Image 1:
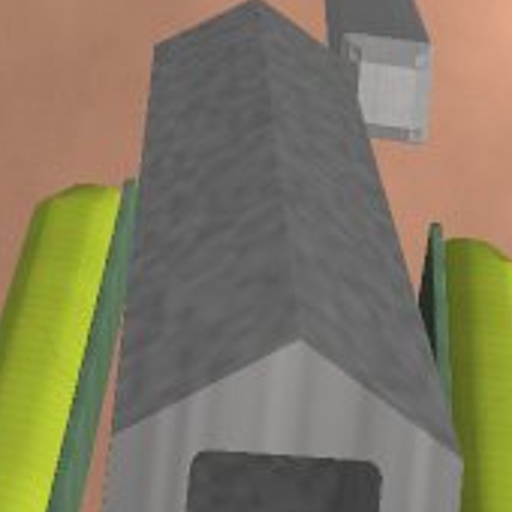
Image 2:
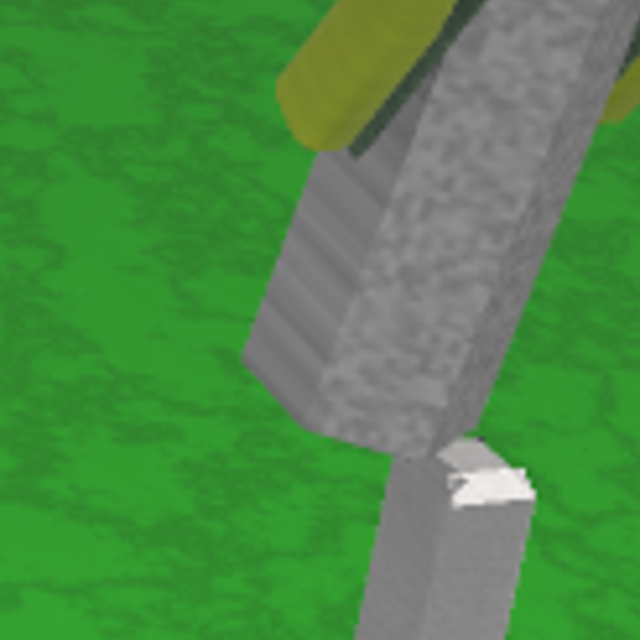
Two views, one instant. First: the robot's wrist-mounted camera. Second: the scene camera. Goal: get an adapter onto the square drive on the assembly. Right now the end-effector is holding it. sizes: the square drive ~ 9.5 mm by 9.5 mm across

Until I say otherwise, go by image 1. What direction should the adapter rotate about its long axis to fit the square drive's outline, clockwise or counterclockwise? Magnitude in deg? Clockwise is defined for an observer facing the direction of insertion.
0°
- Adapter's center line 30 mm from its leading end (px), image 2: (474, 92)
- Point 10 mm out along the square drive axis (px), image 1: (393, 133)
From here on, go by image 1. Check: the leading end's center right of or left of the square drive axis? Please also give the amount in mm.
Left, 14 mm
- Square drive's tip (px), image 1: (385, 95)
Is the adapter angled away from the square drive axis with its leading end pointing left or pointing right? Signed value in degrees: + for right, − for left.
-5
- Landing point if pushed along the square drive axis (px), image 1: (248, 83)
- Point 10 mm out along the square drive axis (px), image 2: (490, 353)
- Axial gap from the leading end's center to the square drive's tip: 7 mm
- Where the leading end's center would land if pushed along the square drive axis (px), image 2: (341, 473)
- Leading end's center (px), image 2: (357, 396)
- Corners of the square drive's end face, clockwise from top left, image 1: (350, 48), (427, 58), (420, 142), (342, 132)
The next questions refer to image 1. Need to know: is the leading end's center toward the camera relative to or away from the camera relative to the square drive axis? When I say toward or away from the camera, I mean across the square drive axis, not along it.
Toward
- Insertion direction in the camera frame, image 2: [-0.13, 0.92, 0.36]
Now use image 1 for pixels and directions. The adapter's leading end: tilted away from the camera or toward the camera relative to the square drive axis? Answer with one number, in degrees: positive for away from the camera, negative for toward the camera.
-7
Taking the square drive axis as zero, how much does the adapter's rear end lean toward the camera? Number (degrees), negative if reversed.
-7
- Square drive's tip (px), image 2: (468, 456)
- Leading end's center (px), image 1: (244, 110)
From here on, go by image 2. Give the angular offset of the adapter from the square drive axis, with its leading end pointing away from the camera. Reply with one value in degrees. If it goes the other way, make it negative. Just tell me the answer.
1
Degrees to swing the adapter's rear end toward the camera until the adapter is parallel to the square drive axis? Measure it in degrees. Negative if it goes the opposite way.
-1
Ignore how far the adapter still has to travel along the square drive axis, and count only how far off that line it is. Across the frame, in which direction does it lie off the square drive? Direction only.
left
